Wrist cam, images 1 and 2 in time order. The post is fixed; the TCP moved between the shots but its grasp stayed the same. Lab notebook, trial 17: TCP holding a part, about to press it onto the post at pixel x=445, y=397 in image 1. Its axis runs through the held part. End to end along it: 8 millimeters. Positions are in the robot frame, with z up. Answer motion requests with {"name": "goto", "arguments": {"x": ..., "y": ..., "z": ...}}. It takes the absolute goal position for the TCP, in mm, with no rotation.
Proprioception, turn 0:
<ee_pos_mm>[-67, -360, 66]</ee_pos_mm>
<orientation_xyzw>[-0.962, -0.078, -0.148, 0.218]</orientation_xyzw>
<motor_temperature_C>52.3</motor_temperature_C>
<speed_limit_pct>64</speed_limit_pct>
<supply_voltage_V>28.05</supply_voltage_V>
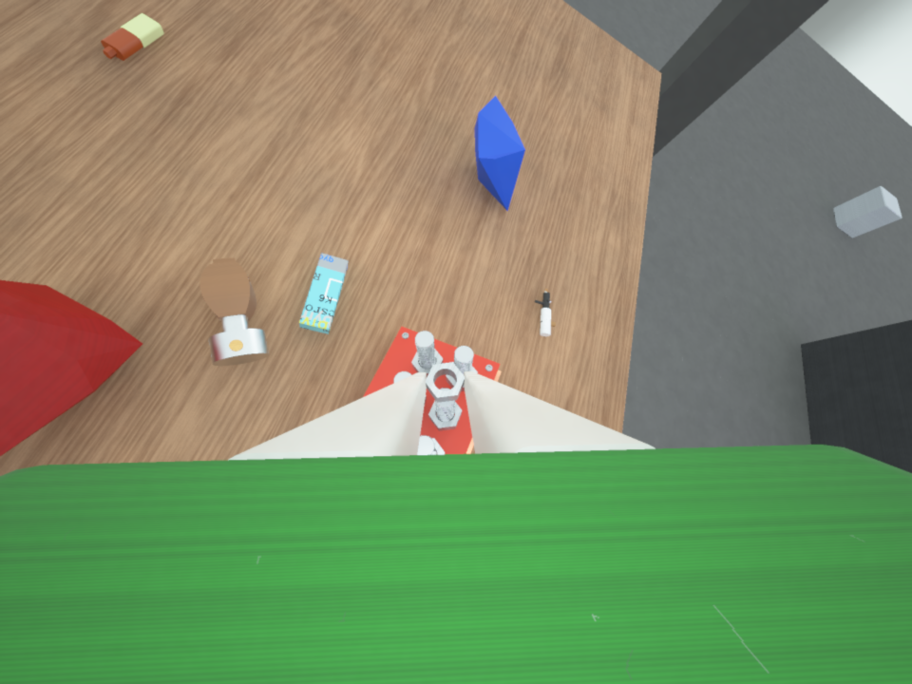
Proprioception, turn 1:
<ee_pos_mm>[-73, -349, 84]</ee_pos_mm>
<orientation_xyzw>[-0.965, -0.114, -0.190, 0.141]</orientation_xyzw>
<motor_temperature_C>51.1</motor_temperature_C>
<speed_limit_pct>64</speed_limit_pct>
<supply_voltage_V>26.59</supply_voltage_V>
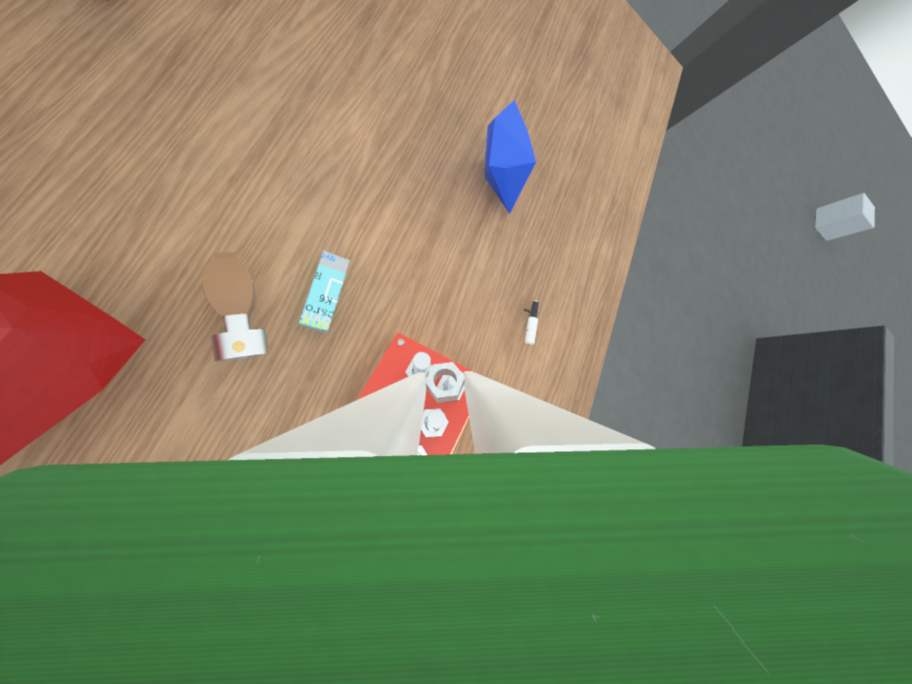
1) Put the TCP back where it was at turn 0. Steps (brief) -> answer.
Now at [-73, -349, 84]
Move by [6, -11, -18]
x: -73 + 6 = -67
y: -349 - 11 = -360
z: 84 - 18 = 66
Answer: {"name": "goto", "arguments": {"x": -67, "y": -360, "z": 66}}

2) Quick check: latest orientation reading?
[-0.965, -0.114, -0.190, 0.141]
